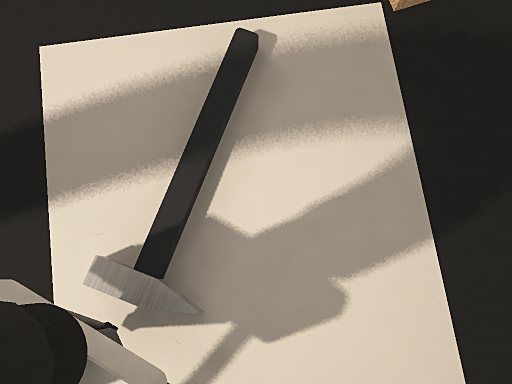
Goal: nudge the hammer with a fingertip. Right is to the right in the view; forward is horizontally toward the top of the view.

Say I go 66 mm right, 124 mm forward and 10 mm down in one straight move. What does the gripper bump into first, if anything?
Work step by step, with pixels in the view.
Path of the gripper's tip: (109, 330) to (199, 179)
Height above the table: 13 mm to 3 mm
After 21 mm, a finger hits the hammer at (114, 296).
Answer: The hammer
